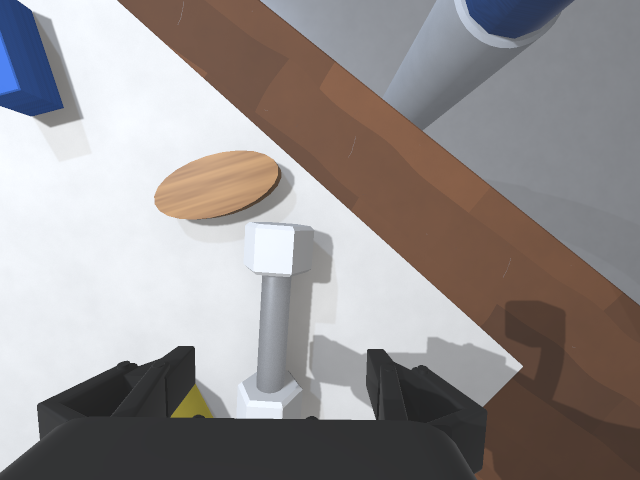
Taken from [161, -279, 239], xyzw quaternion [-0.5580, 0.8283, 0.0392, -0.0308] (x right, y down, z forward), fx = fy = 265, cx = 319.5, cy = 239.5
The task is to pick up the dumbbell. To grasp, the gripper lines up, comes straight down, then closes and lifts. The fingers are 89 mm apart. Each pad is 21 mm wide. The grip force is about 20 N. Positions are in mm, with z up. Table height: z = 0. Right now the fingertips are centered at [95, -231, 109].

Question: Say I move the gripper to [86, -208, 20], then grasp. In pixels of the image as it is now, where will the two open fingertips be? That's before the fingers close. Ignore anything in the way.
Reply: [222, 325] and [326, 327]

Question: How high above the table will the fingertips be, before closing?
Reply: 20 mm

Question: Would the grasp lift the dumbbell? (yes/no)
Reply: yes

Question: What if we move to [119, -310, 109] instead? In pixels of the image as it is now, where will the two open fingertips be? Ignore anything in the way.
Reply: [319, 267] and [495, 270]

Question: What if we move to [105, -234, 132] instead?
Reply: [166, 375] and [374, 378]

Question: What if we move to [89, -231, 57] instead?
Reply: [232, 331] and [356, 333]

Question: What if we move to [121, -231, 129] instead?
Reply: [149, 340] and [354, 343]

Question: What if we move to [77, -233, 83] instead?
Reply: [230, 367] and [373, 369]

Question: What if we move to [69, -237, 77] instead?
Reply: [242, 369] and [380, 371]

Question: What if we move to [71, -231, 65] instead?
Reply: [239, 360] and [367, 362]

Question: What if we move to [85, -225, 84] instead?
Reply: [211, 361] and [356, 363]
